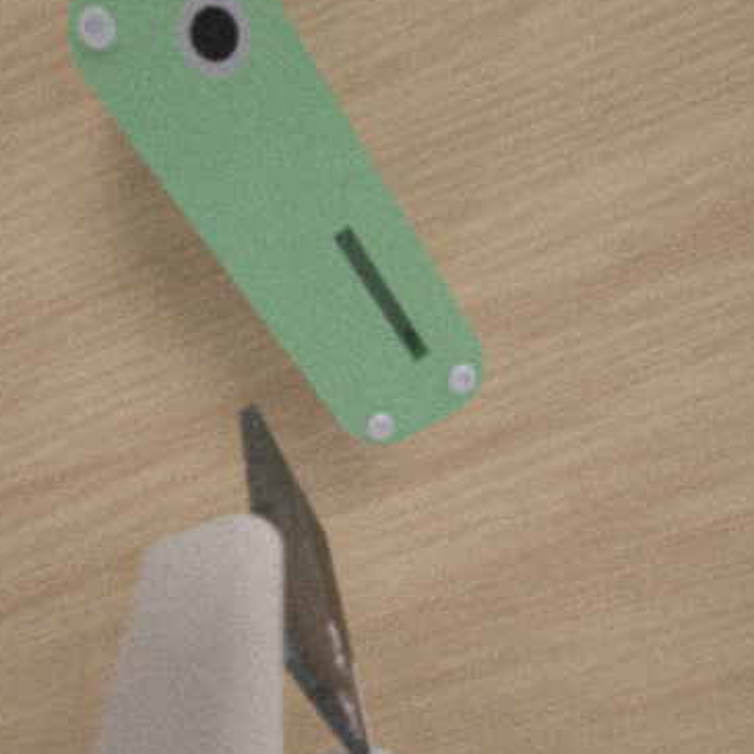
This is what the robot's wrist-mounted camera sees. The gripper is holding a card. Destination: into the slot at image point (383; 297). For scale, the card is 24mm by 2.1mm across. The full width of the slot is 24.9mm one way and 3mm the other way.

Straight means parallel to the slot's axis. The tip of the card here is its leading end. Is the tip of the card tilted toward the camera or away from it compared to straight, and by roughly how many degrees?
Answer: Toward the camera, 10°
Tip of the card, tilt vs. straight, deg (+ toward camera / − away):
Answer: 10°
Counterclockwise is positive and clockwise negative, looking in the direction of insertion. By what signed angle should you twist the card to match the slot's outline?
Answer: +12°
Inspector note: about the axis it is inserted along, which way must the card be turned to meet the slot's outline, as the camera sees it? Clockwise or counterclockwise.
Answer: counterclockwise
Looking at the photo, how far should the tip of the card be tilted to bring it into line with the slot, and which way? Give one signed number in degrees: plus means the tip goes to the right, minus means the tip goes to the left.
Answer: 5°
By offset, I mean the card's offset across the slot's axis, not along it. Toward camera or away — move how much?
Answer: 8.0 mm toward the camera.
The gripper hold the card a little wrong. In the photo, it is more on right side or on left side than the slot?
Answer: Left side
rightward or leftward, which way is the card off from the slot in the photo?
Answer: leftward
